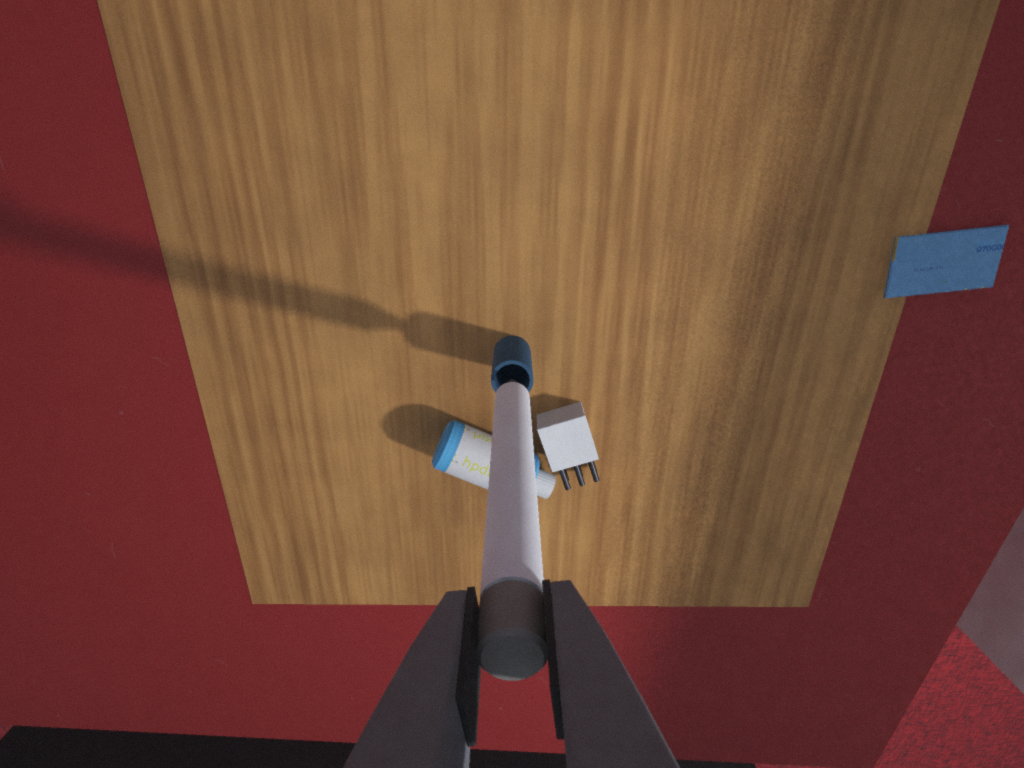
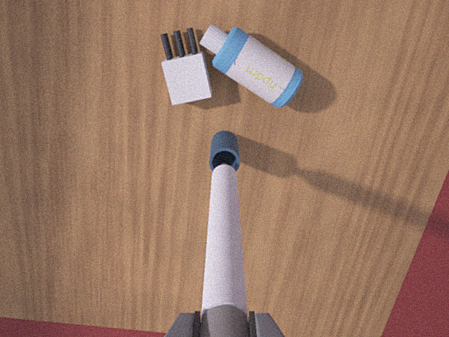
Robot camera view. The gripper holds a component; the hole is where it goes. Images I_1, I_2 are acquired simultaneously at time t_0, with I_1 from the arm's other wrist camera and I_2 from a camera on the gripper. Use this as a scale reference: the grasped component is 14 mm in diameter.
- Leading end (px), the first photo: x=512, y=379
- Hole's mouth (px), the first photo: x=512, y=380
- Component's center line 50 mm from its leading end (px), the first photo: x=512, y=434
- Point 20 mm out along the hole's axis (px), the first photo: x=512, y=399
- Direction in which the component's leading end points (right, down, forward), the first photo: [0.00, -0.39, 0.92]
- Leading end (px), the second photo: x=224, y=163
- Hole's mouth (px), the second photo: x=224, y=162
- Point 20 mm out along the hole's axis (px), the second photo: x=224, y=175
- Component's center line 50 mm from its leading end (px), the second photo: x=224, y=202
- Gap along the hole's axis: 0.2 mm
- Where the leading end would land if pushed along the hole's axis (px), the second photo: x=224, y=163
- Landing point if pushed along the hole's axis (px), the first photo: x=512, y=379

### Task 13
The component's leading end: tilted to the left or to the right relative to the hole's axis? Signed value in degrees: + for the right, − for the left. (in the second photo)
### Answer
0

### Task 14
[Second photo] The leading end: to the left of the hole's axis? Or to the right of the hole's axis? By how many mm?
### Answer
Left, 0.1 mm

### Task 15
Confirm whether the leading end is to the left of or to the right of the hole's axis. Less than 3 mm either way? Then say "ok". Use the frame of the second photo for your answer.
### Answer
ok
